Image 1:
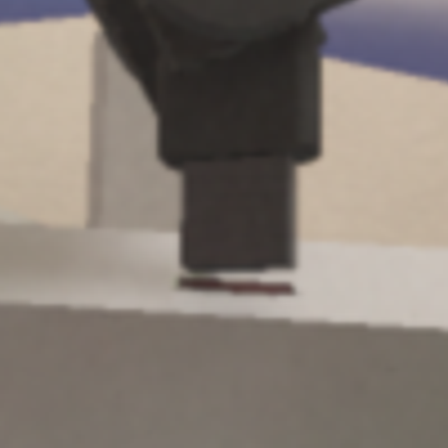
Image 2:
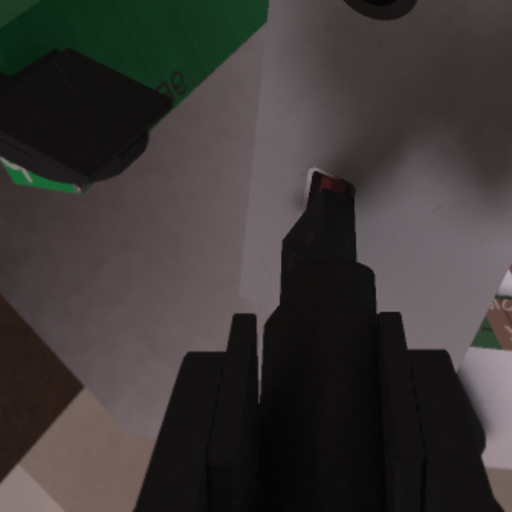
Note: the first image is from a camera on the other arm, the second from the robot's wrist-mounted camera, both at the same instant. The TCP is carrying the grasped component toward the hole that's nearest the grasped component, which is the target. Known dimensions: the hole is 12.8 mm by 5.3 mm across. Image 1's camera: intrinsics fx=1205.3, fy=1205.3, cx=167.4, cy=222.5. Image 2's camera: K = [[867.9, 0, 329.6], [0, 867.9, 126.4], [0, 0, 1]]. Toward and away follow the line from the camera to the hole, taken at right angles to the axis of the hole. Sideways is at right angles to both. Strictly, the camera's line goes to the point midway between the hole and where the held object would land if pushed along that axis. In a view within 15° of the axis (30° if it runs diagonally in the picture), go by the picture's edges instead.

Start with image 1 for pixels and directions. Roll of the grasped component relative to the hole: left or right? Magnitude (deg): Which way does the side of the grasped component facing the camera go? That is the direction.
19° left
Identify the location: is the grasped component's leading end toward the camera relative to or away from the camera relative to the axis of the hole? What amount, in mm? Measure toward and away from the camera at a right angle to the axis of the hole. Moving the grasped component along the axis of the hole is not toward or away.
0 mm
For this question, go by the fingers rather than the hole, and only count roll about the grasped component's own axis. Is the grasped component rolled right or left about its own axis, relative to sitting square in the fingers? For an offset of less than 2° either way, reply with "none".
Left
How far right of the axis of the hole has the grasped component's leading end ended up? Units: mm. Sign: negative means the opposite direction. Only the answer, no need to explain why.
0
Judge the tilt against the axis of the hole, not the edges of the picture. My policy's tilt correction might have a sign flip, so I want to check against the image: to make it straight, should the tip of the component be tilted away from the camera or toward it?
The tip should be tilted away from the camera.
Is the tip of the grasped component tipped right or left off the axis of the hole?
Right
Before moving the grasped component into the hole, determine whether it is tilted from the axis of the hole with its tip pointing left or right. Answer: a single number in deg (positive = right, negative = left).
4
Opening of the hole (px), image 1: [236, 286]
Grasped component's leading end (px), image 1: [238, 270]
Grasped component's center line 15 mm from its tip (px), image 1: [238, 135]
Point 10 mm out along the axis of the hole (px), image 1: [242, 195]
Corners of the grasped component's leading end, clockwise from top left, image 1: [178, 268], [288, 263], [298, 271], [191, 275]
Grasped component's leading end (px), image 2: [317, 219]
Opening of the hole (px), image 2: [326, 209]
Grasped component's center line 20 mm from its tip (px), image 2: [317, 360]
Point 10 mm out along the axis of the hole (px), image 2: [291, 266]
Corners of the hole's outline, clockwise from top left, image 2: [313, 169], [352, 186], [337, 246], [302, 230]
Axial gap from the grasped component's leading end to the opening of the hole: 2 mm
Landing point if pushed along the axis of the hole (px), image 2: [323, 208]
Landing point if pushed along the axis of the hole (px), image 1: [237, 287]
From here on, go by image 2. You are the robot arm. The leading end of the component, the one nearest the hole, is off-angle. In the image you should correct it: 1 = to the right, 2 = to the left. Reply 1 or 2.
1
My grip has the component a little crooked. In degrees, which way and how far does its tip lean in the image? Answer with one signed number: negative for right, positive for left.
24°
